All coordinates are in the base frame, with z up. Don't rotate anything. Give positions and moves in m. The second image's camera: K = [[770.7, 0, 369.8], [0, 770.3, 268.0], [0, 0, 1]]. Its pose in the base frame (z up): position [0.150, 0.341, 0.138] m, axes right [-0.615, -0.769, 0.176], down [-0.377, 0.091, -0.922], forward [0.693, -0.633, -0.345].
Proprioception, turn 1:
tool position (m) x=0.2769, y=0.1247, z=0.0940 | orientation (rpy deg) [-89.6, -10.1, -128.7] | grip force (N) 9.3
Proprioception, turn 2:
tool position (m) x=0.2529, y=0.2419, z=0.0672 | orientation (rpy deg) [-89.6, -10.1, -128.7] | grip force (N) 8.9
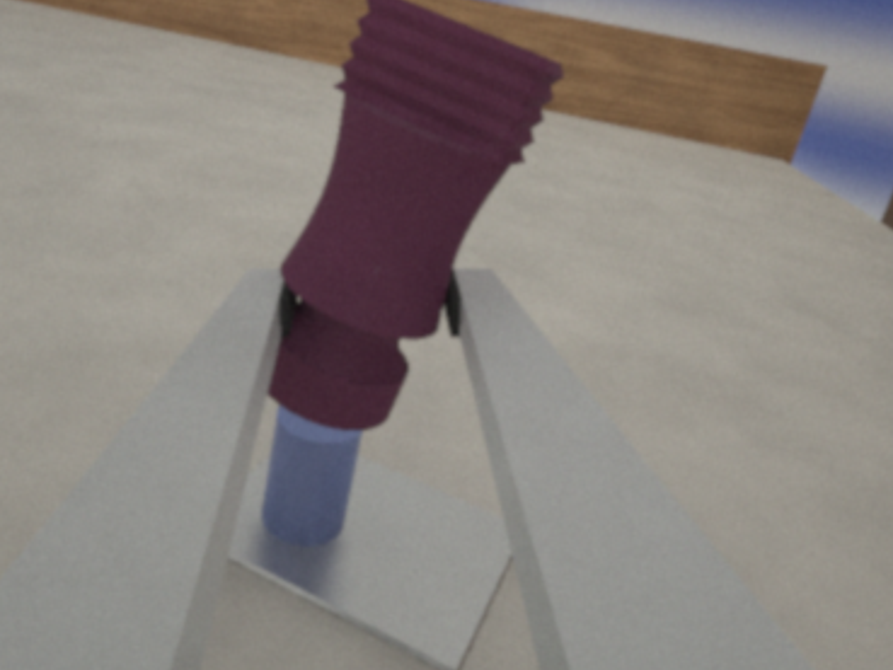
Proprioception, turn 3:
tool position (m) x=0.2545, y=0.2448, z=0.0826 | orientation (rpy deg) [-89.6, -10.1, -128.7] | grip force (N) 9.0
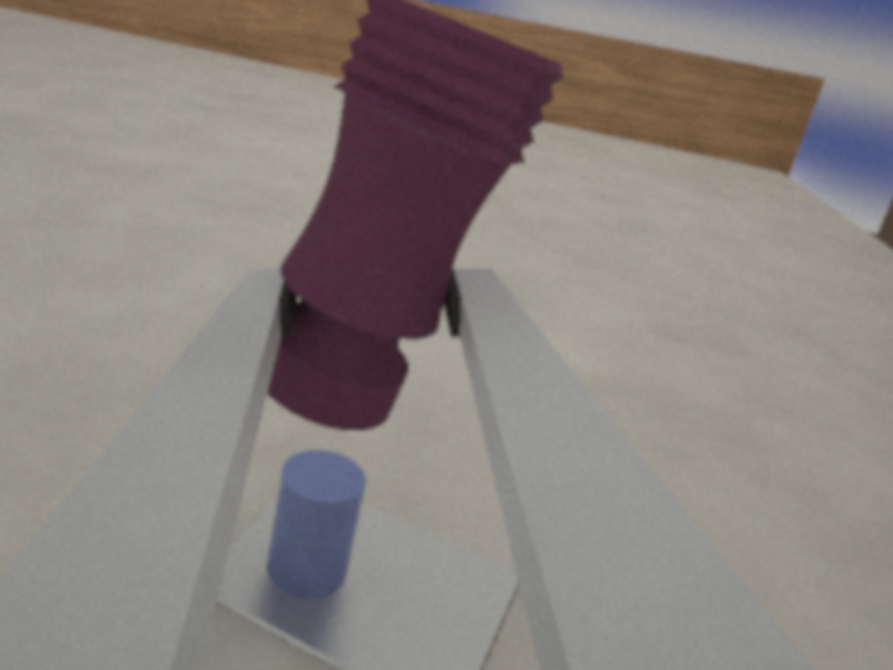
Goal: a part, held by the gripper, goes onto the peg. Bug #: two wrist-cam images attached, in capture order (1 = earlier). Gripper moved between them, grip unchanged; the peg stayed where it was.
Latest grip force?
9.0 N
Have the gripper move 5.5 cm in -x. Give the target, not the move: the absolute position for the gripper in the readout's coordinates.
x=0.1995, y=0.2448, z=0.0826
